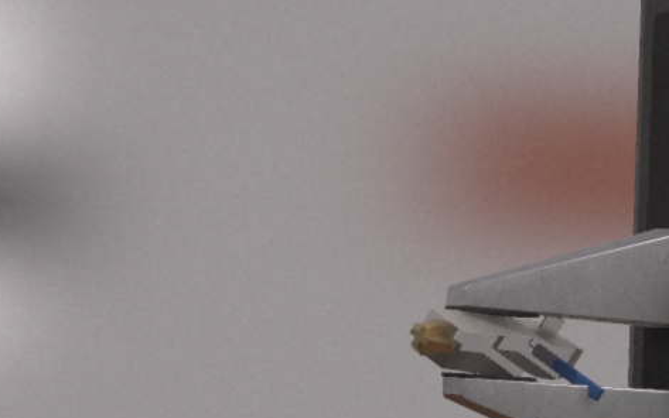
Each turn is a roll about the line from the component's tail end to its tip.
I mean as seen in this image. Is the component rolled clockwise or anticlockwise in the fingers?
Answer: Clockwise
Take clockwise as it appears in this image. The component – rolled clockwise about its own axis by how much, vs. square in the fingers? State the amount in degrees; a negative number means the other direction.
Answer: 31.4
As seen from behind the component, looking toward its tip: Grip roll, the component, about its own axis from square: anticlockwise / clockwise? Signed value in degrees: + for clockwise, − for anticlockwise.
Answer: -31.4
